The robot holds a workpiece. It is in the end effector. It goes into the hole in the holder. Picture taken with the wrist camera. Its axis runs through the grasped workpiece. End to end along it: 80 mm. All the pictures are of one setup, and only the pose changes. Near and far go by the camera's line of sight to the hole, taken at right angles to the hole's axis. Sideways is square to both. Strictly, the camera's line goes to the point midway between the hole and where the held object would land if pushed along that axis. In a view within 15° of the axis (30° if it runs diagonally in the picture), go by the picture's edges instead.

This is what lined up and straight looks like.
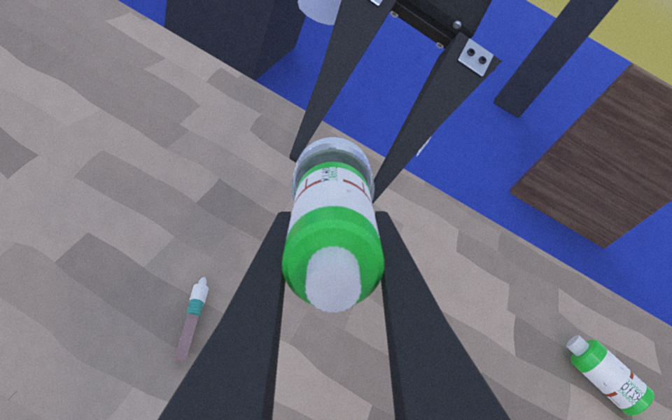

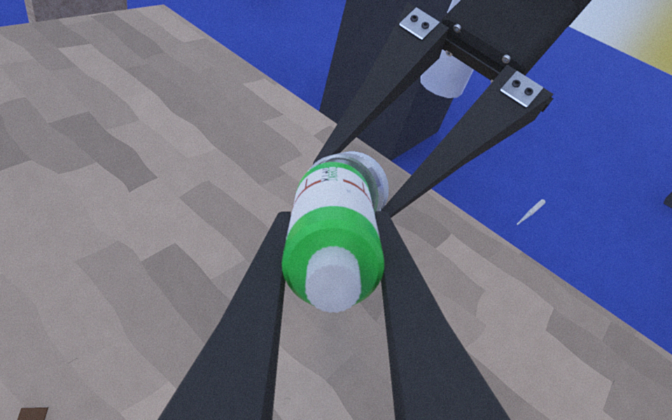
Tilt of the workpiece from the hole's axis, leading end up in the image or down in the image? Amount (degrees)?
Up, 18 deg

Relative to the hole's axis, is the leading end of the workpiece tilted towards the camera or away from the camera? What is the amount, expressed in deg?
Away, 12 deg

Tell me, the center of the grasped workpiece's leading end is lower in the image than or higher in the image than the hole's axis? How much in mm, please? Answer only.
Higher, 1.2 mm

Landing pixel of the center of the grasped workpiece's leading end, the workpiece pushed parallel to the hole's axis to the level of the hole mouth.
x=341, y=191

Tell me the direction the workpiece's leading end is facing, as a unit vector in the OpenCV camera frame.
[-0.01, -0.38, 0.93]

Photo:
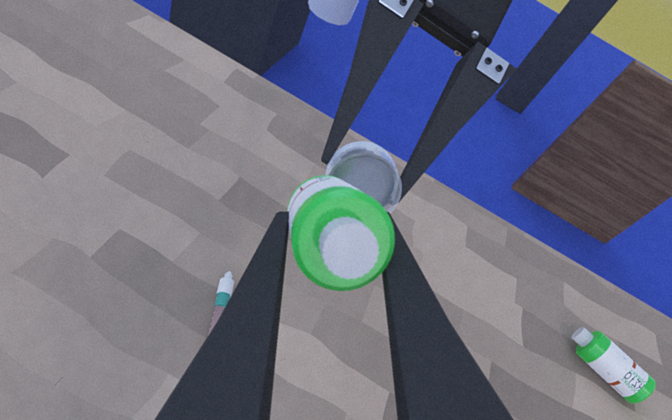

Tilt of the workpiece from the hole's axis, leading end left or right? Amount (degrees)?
Left, 8 deg

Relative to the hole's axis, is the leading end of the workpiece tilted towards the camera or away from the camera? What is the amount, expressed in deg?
Away, 14 deg

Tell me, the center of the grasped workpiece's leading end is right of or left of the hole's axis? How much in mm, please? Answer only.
Left, 20.1 mm

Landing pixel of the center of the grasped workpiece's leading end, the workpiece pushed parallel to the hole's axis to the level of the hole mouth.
x=324, y=190

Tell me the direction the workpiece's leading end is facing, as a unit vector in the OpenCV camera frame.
[-0.13, -0.14, 0.98]

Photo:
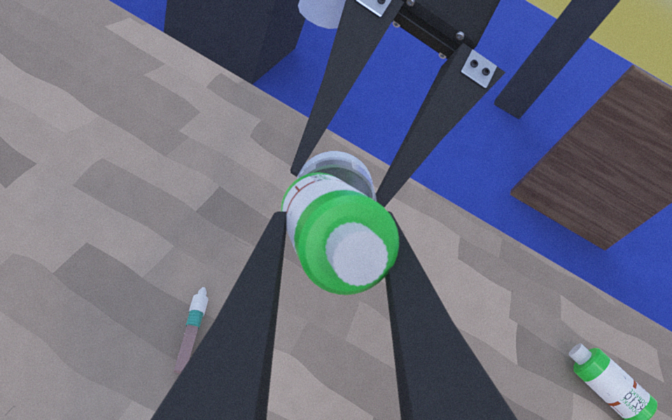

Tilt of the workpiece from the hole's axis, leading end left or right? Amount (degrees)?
Left, 11 deg

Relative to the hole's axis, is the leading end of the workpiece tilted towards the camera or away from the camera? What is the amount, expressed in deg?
Away, 11 deg

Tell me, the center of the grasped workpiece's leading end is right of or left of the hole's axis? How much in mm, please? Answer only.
Left, 8.2 mm

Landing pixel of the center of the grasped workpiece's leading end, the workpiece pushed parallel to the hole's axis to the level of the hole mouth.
x=317, y=204

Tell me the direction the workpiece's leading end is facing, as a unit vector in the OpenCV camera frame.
[-0.20, -0.19, 0.96]

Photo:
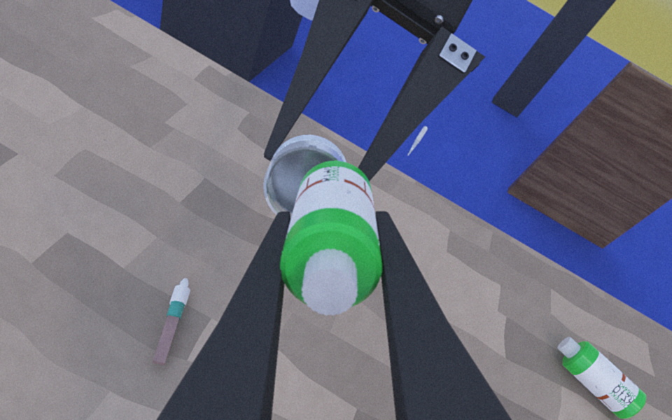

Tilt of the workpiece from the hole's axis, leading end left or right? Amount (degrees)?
Right, 2 deg

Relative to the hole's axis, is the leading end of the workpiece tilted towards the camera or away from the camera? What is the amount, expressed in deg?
Towards, 1 deg

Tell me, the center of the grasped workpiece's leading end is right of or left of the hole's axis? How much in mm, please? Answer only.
Right, 13.4 mm

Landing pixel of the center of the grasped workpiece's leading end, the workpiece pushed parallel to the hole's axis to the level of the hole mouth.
x=335, y=192

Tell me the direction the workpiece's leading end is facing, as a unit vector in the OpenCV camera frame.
[0.02, -0.40, 0.92]

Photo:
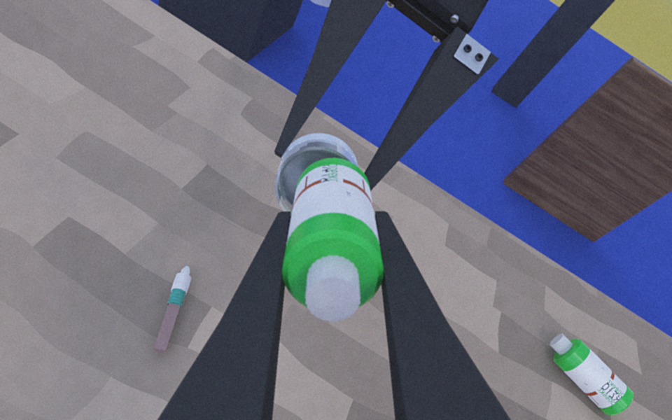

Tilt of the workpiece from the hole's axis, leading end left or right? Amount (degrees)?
0 deg

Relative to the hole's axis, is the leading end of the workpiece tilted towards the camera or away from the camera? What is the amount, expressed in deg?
Towards, 2 deg

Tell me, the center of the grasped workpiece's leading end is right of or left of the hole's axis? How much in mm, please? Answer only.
Right, 7.1 mm

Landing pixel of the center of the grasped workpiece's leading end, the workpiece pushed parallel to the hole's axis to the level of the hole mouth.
x=333, y=189

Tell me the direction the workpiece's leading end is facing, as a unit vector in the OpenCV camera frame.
[0.00, -0.45, 0.89]

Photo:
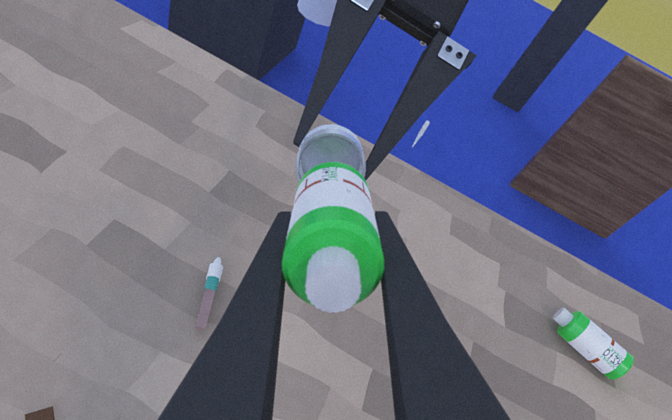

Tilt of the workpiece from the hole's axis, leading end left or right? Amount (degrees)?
0 deg

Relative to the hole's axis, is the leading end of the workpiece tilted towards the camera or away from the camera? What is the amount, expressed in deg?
0 deg

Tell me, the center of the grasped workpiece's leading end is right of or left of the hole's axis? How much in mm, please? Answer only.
Right, 1.2 mm

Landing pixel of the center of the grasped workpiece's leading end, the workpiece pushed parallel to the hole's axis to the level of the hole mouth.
x=332, y=164

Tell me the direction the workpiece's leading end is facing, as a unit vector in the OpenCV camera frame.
[-0.01, -0.38, 0.93]
